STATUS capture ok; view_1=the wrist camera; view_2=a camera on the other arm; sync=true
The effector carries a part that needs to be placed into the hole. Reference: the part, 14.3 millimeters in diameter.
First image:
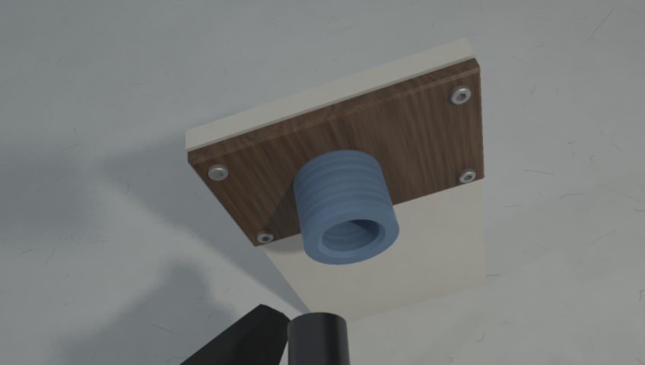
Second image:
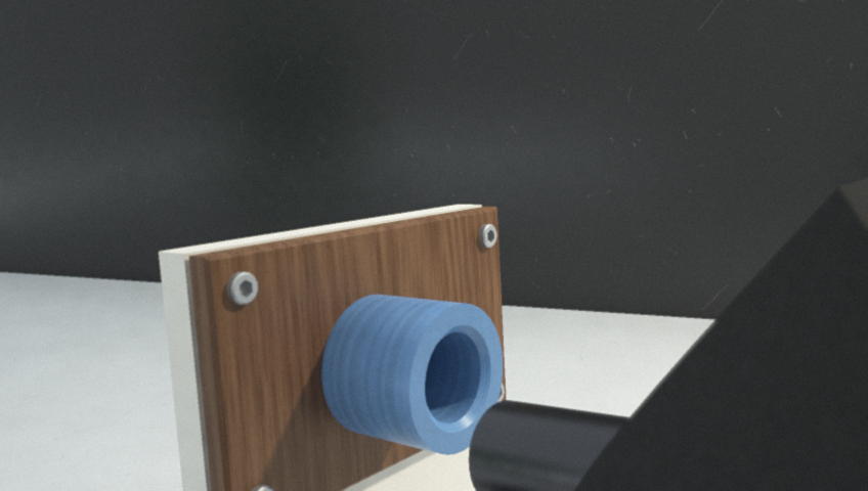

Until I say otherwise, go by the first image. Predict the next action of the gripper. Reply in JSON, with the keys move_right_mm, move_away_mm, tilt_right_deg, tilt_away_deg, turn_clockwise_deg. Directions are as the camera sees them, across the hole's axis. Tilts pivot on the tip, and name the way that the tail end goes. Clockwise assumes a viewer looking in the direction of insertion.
{"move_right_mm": 12.6, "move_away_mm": -6.3, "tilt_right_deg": 6, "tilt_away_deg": 4, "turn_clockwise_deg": 0}

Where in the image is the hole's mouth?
(351, 239)

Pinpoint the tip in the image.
(317, 326)

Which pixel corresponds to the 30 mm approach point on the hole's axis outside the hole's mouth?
(379, 354)

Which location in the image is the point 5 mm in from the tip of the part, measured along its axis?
(318, 345)

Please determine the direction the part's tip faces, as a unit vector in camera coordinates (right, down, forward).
[-0.05, -0.76, 0.65]

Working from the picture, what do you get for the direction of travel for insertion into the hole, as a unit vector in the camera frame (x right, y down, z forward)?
[-0.17, -0.78, 0.61]

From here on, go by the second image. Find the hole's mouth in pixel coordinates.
(459, 378)

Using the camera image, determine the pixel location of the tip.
(504, 452)

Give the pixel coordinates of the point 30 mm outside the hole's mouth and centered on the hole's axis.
(629, 408)

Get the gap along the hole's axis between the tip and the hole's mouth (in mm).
18.0 mm

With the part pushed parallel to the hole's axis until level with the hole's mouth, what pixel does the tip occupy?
(406, 428)

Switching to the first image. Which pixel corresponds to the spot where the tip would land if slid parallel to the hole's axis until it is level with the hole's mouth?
(306, 261)
